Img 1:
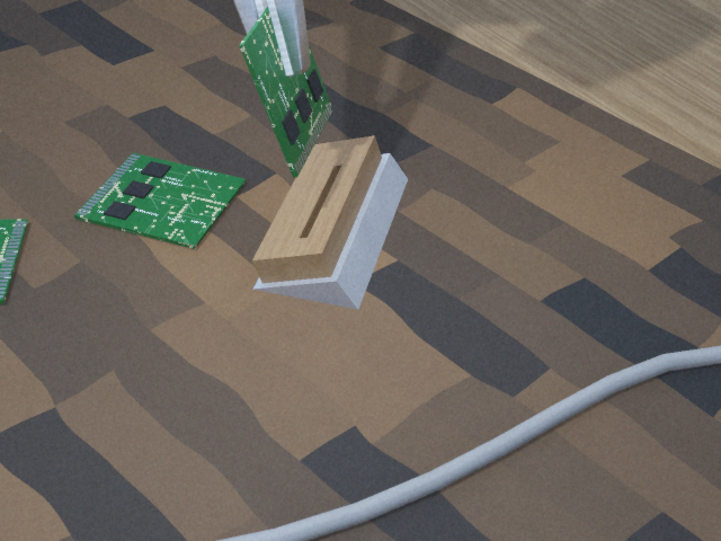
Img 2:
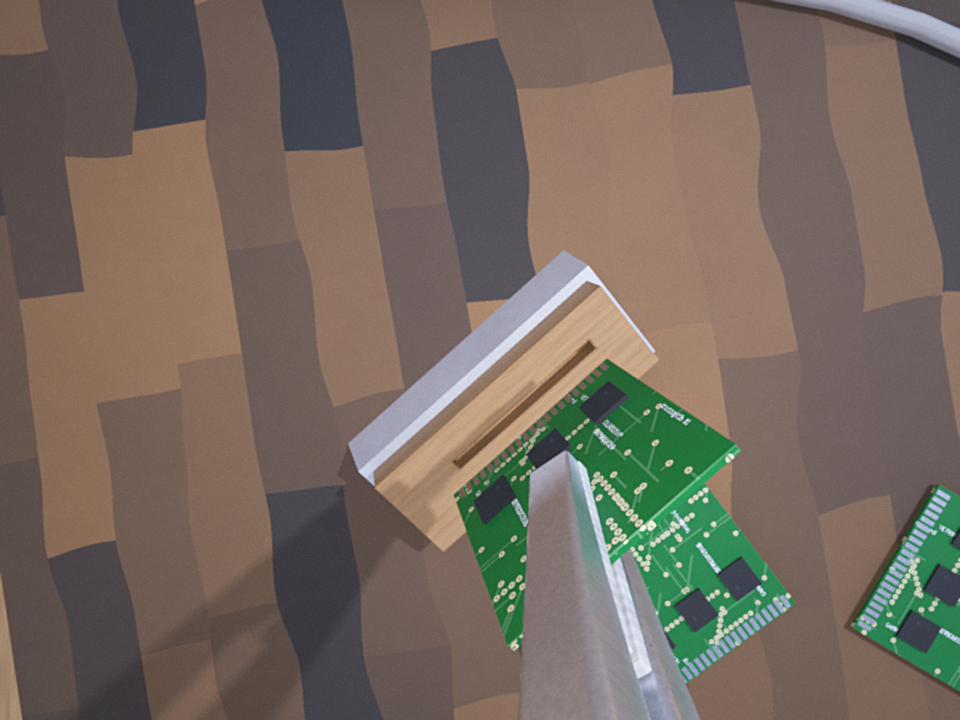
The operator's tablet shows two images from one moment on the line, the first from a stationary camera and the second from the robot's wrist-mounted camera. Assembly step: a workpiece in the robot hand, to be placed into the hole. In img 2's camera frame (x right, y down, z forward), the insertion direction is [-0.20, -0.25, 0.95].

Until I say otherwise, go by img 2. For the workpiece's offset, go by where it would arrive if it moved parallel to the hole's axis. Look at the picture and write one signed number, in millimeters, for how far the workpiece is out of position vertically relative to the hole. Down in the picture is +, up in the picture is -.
-2.2 mm
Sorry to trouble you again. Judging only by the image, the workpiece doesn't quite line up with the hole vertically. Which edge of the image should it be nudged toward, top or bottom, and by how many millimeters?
Bottom, 2.2 mm
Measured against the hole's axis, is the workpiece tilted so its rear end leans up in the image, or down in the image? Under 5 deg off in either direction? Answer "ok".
ok
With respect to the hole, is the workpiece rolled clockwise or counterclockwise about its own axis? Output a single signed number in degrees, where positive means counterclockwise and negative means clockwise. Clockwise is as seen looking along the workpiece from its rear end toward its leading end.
0
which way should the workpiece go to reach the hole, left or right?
right
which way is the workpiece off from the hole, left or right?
left
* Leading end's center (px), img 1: [314, 142]
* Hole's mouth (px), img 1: [321, 199]
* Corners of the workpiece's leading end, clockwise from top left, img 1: [329, 111], [333, 110], [298, 177], [293, 177]
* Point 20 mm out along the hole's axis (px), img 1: [302, 151]
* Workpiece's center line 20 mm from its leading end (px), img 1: [294, 91]
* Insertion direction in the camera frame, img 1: [0.30, 0.78, 0.55]
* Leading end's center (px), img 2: [531, 428]
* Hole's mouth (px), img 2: [524, 405]
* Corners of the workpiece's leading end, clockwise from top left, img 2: [454, 493], [605, 358], [609, 364], [458, 498]
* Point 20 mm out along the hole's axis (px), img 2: [548, 434]
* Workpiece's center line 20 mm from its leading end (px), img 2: [561, 467]
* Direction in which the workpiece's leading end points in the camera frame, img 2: [-0.20, -0.26, 0.94]
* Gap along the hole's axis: 21.6 mm
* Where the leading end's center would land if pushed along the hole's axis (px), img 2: [507, 398]
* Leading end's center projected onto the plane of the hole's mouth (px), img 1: [333, 194]
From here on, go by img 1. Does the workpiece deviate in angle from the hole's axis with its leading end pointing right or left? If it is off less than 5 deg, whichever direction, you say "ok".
ok
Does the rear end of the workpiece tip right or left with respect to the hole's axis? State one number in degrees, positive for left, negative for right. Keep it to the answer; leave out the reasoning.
1
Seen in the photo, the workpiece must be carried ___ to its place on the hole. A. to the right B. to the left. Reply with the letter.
B
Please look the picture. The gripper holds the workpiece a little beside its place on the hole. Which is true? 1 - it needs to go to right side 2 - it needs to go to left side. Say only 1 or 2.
2
